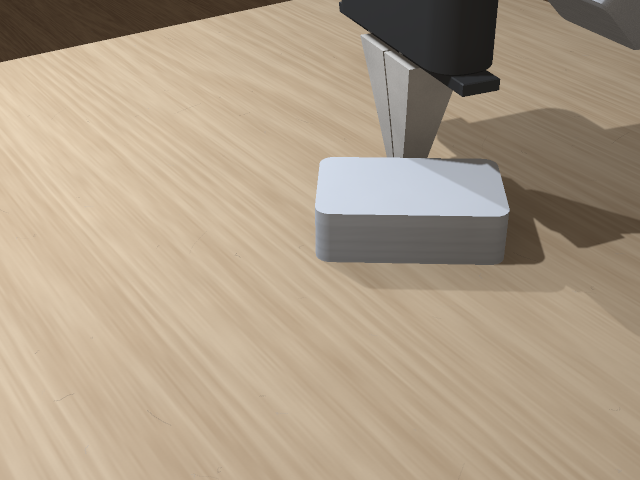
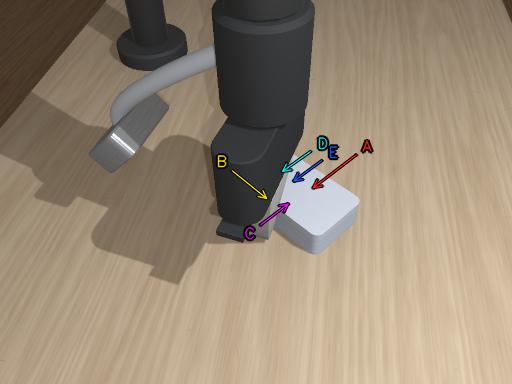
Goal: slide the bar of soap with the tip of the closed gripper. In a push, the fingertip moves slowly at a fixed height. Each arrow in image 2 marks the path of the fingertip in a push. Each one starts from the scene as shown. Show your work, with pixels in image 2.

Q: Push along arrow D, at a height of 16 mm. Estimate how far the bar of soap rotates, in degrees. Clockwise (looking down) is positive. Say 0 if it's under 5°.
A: Center of mass: (299, 200)
Path: (310, 151) to (282, 171)
Looking along the push, its line passes 35 mm right of the center of mass.
Pushing on the right turns it counterclockwise.
Answer: -20

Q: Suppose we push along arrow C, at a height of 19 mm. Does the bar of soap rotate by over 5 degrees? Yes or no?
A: Center of mass: (299, 200)
Path: (260, 224) to (287, 204)
Looking along the push, its line passes 1 mm left of the center of mass.
That leaves almost no lever to turn it.
Answer: No

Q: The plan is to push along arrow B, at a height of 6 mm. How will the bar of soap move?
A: Center of mass: (299, 200)
Path: (232, 170) to (266, 198)
Looking along the push, its line passes 16 mm right of the center of mass.
Pushing on the right turns it counterclockwise.
Answer: It slides, and turns counterclockwise by about 15° (seen from above).

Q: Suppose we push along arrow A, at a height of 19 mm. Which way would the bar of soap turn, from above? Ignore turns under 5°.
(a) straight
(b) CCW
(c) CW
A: Center of mass: (299, 200)
Path: (356, 154) to (313, 187)
Looking along the push, its line passes 1 mm left of the center of mass.
That leaves almost no lever to turn it.
Answer: a
